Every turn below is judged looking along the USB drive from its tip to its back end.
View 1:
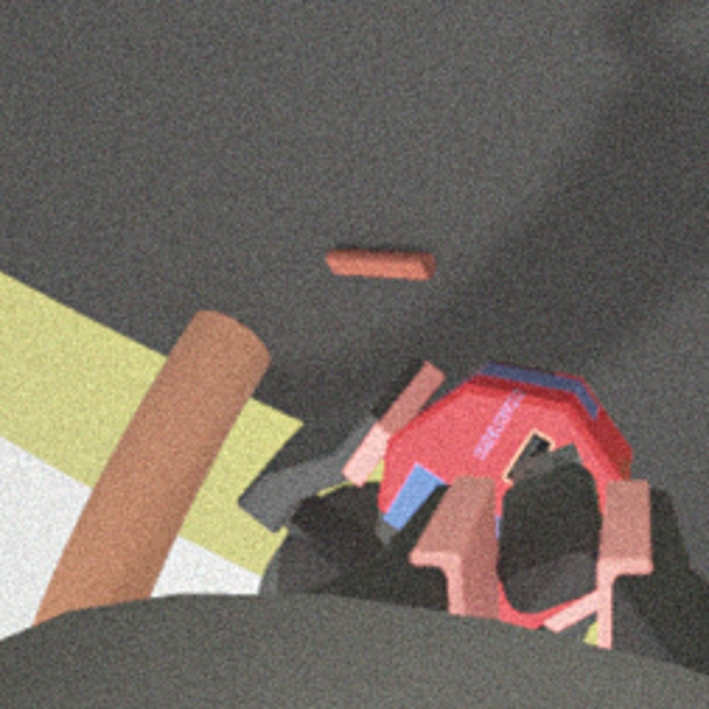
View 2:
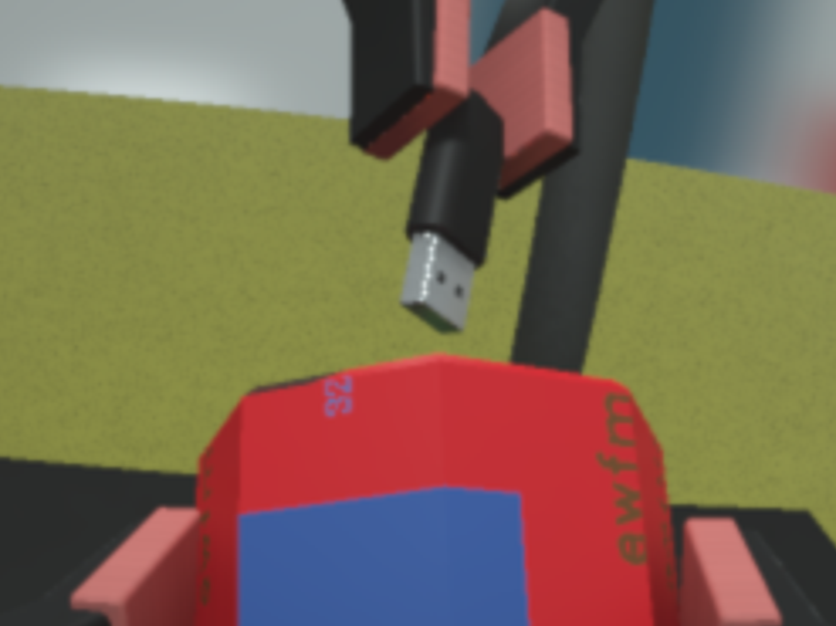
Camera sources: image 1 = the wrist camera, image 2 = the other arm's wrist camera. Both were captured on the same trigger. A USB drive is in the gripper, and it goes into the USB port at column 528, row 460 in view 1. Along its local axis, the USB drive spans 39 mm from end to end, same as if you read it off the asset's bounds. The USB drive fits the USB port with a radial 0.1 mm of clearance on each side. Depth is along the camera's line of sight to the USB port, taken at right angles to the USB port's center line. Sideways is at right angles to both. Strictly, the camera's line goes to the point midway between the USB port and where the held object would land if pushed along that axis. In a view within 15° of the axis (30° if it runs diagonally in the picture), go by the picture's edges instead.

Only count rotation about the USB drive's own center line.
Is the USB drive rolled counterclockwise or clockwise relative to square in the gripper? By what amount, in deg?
clockwise, 23 deg
